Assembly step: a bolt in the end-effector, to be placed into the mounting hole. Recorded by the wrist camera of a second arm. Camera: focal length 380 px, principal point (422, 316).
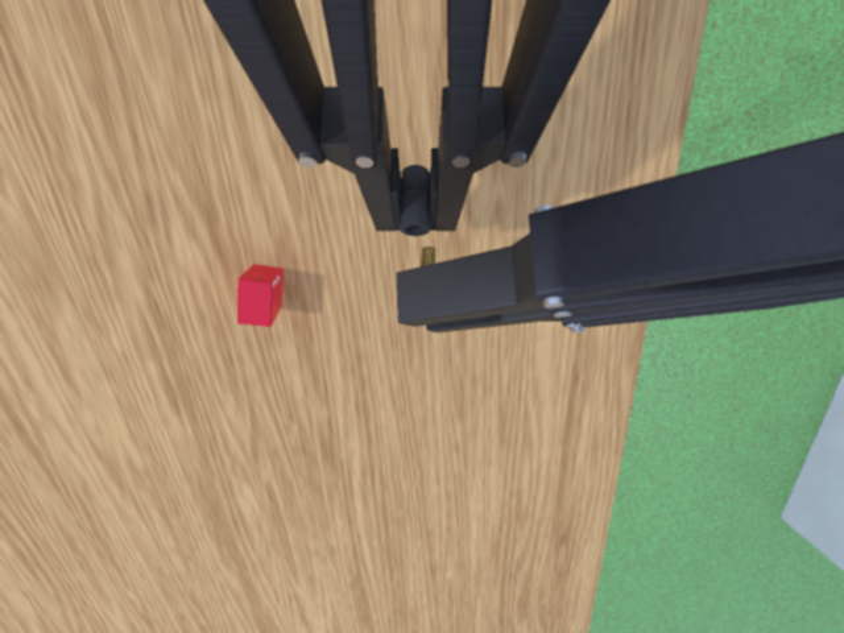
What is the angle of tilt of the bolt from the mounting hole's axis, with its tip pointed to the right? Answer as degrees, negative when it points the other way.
4
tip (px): (428, 249)
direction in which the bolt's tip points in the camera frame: [0.06, -0.96, 0.27]
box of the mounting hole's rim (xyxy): [405, 225, 425, 234]
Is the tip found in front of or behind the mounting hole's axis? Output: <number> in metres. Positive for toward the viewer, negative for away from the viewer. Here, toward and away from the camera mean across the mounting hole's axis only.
-0.0043
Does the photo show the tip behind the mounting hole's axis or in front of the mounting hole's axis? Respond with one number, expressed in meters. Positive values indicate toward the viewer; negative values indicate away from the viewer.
-0.0043
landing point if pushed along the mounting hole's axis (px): (428, 235)
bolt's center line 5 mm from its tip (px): (427, 261)
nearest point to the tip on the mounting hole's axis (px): (415, 244)
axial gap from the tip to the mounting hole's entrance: 0.0057 m
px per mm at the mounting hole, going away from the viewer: 1.2
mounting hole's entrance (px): (415, 230)
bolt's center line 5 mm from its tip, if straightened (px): (428, 261)
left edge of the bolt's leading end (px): (420, 248)
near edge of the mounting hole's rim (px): (415, 225)
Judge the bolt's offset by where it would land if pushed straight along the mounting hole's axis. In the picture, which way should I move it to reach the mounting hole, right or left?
left
